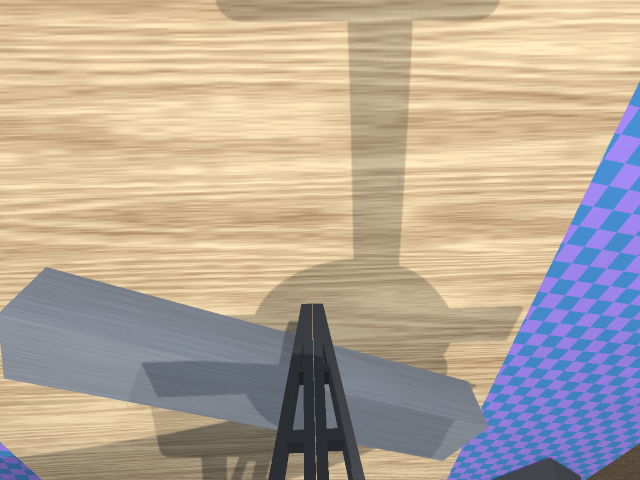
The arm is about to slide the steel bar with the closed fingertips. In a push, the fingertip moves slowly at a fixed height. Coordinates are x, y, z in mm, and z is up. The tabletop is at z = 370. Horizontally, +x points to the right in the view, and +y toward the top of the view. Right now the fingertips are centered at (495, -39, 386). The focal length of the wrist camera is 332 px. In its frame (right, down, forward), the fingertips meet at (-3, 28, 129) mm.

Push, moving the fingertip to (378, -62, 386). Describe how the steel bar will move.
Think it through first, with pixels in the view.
The push goes from (312, 310) to (33, 356).
In the view, it goes mostly left.
The center of mass is at (277, 380). Projected to the push's height, it's at (277, 387).
The push's line passes above the center of mass.
Pushing left, above the center of mass, turns it counterclockwise.
Answer: It slides, and turns counterclockwise by about 15° (seen from above).
